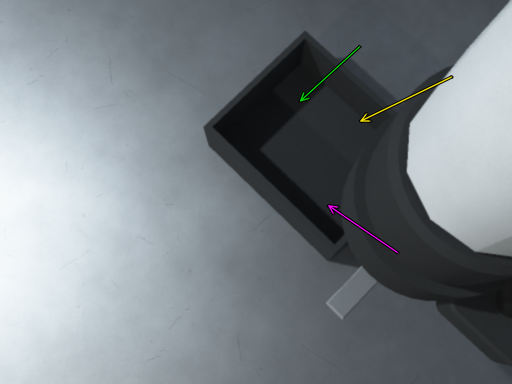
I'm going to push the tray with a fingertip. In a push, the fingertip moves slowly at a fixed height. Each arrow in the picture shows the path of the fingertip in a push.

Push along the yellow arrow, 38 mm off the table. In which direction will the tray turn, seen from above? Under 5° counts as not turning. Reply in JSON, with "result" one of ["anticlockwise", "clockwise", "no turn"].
{"result": "no turn"}
